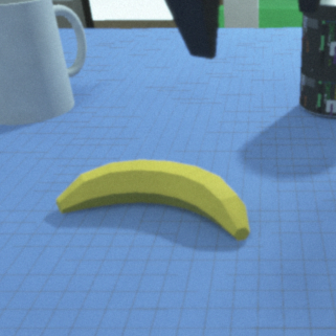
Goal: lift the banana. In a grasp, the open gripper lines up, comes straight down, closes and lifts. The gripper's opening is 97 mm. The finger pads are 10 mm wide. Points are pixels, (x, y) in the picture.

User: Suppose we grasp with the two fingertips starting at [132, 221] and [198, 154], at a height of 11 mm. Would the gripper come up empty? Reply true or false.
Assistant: false
